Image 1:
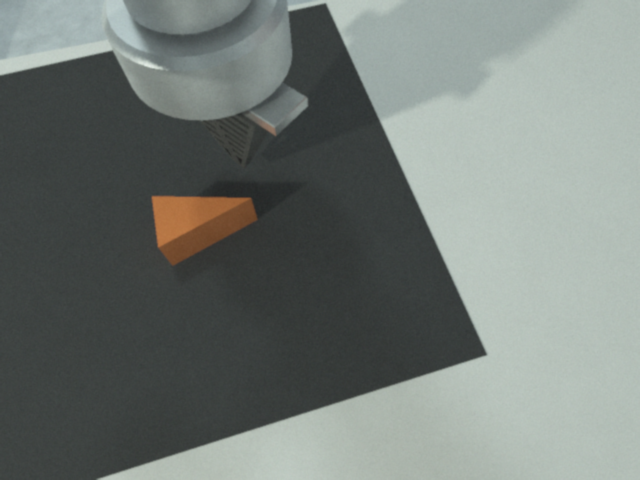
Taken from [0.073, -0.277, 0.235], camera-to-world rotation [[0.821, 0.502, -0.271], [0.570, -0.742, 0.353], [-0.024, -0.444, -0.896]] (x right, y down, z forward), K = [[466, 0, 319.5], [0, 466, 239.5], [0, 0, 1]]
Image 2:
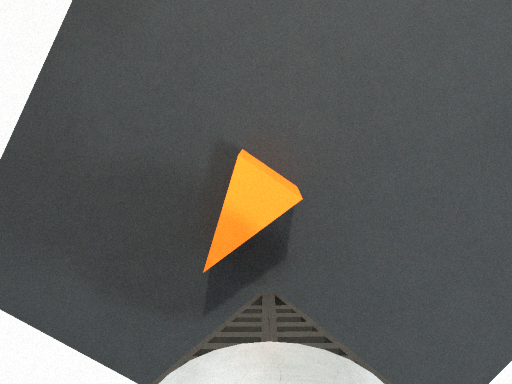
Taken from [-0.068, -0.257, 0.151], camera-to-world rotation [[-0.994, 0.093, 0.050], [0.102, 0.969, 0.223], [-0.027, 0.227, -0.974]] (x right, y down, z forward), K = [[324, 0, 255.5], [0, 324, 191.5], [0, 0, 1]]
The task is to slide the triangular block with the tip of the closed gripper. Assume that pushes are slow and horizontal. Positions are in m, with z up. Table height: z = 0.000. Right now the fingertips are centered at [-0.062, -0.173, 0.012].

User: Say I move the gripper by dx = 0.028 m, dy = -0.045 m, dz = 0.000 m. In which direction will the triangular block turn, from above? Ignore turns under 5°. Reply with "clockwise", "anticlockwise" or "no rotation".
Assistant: clockwise
